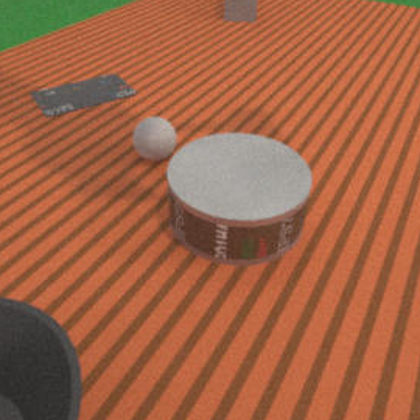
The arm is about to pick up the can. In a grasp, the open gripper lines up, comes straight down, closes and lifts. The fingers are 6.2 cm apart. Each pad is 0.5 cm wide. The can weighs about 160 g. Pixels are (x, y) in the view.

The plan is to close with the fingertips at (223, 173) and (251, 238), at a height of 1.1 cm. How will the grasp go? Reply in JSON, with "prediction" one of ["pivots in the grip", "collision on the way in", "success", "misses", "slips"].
{"prediction": "collision on the way in"}
